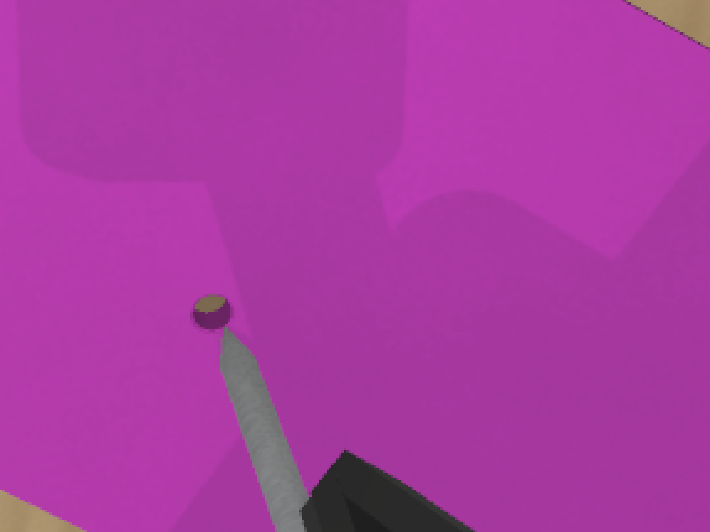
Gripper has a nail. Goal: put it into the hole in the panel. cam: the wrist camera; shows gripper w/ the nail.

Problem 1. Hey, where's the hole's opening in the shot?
(213, 314)
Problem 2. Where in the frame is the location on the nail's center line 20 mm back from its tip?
(283, 490)
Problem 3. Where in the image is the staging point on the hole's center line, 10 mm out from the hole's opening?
(229, 372)
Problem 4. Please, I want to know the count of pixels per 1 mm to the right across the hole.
10.7
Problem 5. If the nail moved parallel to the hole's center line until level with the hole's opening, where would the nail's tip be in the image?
(222, 321)
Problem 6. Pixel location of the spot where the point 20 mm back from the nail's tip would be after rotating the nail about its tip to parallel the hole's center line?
(264, 459)
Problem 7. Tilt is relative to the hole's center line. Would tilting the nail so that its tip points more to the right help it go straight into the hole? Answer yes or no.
yes
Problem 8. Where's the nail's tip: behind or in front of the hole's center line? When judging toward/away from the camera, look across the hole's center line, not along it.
Behind
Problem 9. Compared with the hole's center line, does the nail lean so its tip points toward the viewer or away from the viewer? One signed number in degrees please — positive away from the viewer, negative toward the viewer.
-10.1
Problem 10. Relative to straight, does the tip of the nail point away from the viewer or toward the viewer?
toward
